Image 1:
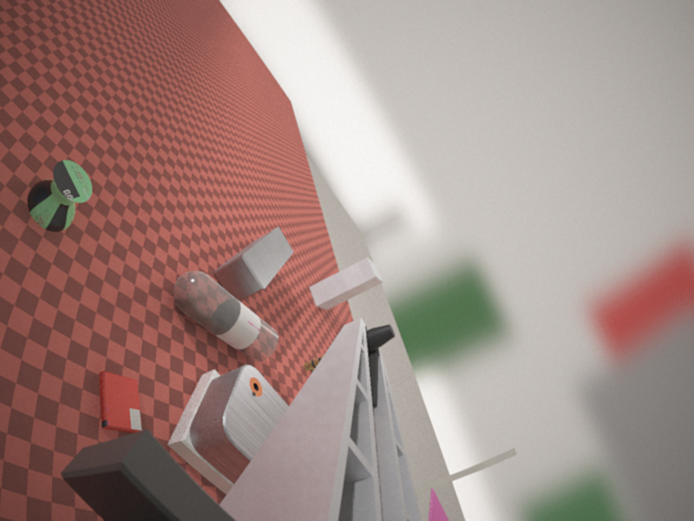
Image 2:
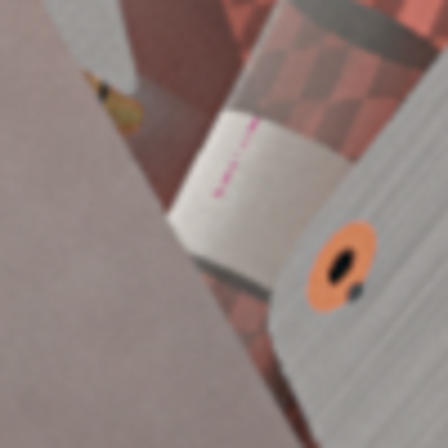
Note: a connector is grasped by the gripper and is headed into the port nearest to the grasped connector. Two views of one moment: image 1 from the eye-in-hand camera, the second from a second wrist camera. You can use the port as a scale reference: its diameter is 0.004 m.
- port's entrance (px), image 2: [341, 266]
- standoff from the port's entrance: 25.2 mm
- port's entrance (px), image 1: [256, 386]
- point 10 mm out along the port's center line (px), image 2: [260, 219]

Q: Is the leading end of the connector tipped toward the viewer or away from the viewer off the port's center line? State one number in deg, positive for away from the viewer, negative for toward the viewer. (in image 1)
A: 0
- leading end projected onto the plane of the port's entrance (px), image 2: [346, 247]
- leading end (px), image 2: [134, 123]
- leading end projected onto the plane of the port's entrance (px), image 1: [258, 386]
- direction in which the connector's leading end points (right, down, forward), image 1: [-0.88, 0.44, 0.20]
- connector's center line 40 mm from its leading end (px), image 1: [391, 330]
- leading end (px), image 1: [305, 367]

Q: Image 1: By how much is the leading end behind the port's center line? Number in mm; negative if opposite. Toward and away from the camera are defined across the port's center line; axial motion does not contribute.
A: 1.9

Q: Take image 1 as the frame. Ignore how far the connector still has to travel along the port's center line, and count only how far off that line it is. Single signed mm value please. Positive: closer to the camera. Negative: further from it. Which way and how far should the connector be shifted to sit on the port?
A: 1.9
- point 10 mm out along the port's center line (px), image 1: [273, 379]
